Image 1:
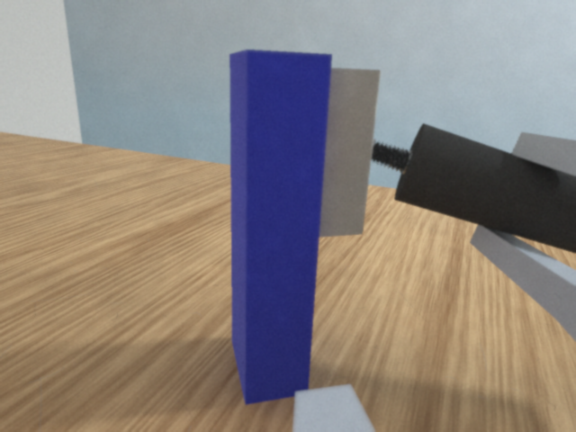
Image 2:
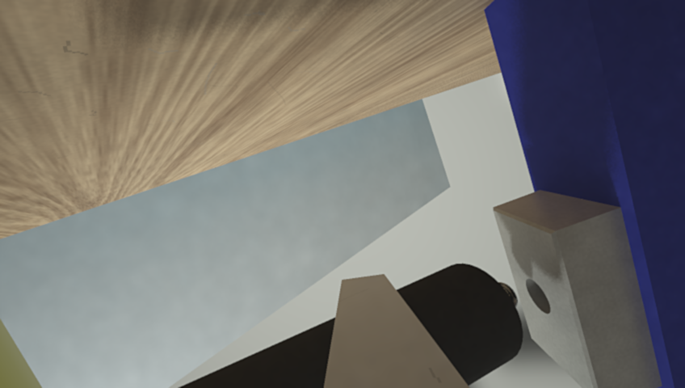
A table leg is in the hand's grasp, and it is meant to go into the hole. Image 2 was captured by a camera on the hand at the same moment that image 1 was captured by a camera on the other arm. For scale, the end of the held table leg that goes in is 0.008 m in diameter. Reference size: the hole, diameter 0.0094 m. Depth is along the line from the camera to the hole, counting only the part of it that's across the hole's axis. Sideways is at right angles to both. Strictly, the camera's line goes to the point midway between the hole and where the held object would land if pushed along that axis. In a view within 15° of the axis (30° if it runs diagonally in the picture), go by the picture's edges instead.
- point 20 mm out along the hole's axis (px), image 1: (411, 146)
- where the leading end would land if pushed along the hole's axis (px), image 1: (348, 150)

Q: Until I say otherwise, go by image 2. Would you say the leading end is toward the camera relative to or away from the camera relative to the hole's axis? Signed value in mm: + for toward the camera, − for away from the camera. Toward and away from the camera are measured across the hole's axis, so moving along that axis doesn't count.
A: -1.3

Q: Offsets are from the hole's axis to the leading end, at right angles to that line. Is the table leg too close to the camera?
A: No.

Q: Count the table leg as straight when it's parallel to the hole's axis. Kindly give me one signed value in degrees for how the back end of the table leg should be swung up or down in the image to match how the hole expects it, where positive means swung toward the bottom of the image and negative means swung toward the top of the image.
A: -5.3°

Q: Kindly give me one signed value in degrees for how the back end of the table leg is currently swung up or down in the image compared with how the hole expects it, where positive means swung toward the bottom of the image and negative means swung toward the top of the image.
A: +5.3°
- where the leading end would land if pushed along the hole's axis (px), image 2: (529, 286)

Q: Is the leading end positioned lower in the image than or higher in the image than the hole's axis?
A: higher
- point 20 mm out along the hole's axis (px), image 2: (466, 321)
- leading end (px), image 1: (370, 150)
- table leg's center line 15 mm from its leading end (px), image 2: (467, 314)
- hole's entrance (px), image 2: (537, 295)

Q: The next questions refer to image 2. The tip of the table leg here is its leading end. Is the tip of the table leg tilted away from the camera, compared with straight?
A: Yes
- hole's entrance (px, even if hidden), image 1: (352, 147)
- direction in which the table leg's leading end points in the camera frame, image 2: [0.87, -0.16, 0.47]
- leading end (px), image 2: (504, 295)

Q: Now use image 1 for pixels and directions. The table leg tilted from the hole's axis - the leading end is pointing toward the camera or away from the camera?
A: away

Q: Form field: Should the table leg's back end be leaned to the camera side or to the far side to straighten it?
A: The back end should be leaned 26.4° to the far side.

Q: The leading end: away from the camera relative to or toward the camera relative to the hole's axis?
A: away

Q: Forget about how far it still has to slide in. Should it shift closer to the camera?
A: Yes
